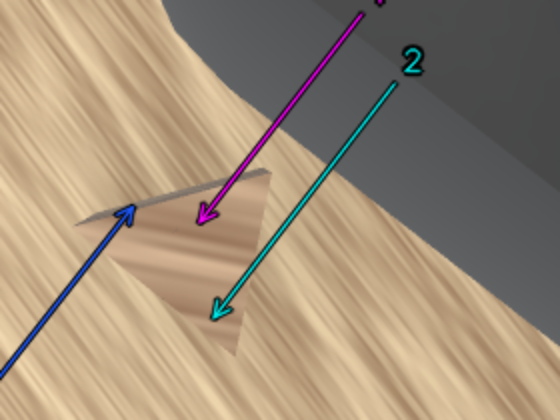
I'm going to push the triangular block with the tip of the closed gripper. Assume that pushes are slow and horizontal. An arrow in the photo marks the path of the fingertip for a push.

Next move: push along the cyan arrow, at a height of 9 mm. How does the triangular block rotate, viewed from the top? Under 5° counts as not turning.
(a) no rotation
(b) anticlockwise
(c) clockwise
c
